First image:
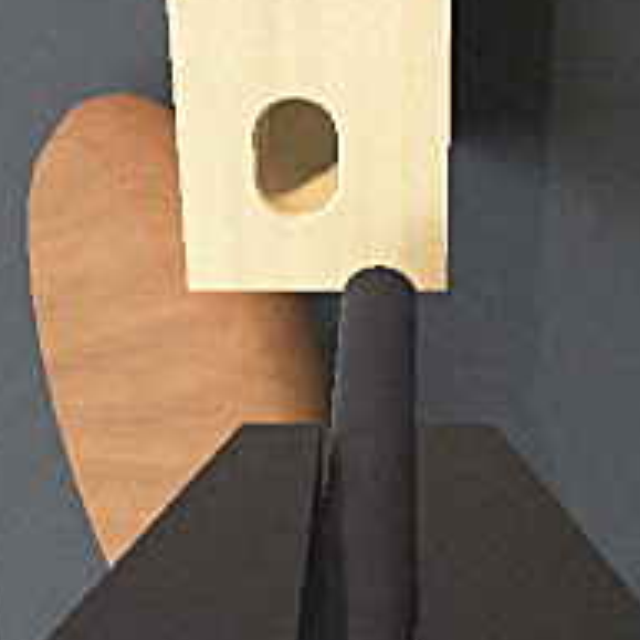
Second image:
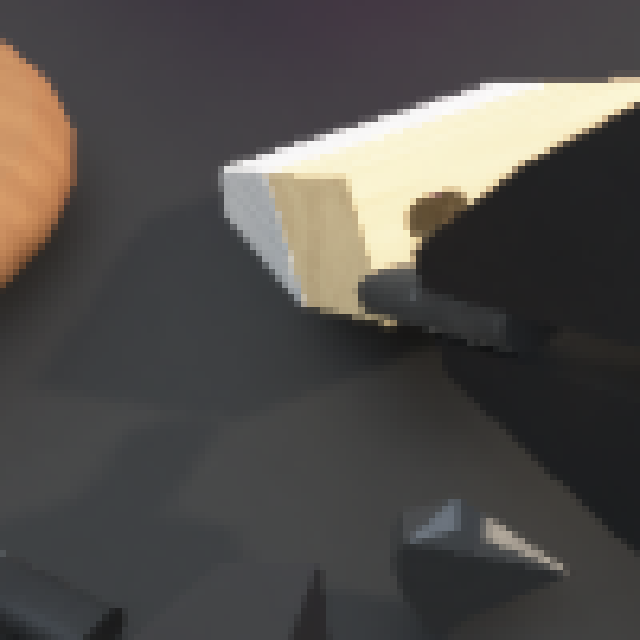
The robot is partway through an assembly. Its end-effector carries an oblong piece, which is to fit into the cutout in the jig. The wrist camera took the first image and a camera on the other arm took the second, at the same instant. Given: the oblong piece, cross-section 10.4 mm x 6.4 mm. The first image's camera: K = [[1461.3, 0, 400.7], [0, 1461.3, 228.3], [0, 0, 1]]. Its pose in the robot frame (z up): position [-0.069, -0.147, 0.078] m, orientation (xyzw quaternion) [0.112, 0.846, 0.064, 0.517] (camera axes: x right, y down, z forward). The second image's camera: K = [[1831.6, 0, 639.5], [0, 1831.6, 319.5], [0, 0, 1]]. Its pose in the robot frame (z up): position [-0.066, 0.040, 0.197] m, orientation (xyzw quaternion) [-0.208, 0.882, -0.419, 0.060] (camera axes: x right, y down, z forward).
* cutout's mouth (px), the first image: (298, 159)
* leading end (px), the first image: (379, 316)
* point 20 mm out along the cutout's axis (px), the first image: (279, 267)
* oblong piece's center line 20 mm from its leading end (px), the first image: (373, 462)
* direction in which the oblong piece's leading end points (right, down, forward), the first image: [0.01, -0.49, 0.87]
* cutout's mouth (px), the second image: (439, 217)
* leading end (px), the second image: (389, 289)
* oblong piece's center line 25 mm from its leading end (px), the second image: (454, 304)
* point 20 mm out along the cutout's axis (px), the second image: (499, 222)
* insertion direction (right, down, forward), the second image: [-0.53, -0.09, 0.85]
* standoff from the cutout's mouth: 5 mm
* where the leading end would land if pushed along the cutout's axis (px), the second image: (376, 287)
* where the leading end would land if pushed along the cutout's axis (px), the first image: (380, 291)
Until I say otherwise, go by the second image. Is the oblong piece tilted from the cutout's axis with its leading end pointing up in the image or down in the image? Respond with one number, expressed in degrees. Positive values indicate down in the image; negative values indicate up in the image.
-0.9
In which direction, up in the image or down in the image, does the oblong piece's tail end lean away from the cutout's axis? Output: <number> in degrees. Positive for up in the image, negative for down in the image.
-0.9
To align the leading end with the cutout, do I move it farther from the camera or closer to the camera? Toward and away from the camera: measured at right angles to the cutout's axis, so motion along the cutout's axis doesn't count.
farther
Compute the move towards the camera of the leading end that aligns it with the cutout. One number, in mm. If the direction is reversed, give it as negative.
-9
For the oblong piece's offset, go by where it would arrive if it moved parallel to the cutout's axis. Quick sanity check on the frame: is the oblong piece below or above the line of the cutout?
Below
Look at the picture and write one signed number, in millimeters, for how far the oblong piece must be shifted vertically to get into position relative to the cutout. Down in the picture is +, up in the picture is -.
-12 mm
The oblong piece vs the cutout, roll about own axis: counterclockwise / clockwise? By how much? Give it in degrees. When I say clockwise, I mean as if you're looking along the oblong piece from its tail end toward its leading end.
0.0°
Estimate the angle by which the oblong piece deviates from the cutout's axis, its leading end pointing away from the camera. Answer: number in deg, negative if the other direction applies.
3.2
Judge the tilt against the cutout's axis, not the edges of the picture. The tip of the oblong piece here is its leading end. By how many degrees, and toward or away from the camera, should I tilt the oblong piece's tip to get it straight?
3.2 degrees, toward the camera.
